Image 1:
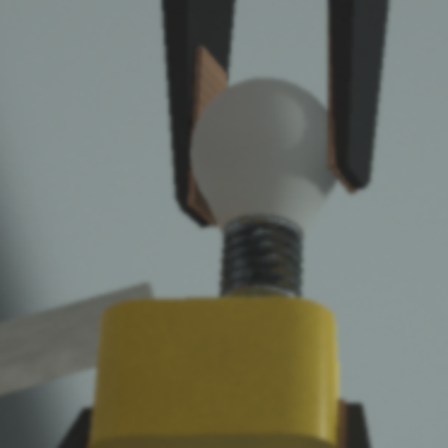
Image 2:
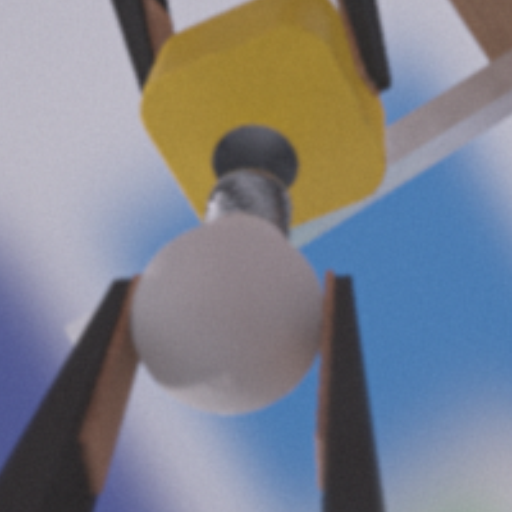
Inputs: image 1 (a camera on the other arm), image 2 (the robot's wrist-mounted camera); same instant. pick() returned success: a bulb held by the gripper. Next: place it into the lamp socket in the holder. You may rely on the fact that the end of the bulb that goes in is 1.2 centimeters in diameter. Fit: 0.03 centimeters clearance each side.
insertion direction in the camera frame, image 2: [-0.01, -0.53, 0.85]
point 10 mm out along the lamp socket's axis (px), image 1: (252, 286)
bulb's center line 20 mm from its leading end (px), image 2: (235, 287)
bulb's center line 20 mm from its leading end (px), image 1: (265, 189)
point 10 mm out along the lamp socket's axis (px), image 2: (248, 198)
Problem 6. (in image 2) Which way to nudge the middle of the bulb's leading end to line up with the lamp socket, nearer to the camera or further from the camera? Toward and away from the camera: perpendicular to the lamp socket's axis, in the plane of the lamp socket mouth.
nearer
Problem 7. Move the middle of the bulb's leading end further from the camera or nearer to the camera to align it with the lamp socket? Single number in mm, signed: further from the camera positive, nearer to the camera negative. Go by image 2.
-2
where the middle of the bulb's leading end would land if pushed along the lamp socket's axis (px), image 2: (255, 178)
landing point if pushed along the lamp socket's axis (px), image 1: (258, 357)
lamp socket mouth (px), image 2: (255, 164)
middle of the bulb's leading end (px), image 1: (260, 308)
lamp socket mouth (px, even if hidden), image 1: (250, 351)
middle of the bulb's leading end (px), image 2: (251, 204)
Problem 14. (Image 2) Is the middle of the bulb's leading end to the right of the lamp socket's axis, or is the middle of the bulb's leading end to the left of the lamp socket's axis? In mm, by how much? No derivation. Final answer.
0 mm
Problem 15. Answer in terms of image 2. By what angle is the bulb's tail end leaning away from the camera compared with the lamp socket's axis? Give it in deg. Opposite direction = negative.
+1
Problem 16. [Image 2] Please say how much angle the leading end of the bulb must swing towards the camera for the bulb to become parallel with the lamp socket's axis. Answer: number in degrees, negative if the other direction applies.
-1
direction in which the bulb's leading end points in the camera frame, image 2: [0.00, -0.54, 0.84]
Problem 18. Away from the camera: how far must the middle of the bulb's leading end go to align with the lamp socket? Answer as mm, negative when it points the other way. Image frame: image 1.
-2
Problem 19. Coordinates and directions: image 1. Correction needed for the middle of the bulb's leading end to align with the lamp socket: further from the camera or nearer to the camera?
nearer
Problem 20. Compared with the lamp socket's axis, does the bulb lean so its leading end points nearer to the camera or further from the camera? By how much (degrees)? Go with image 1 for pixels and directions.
nearer, 1 deg
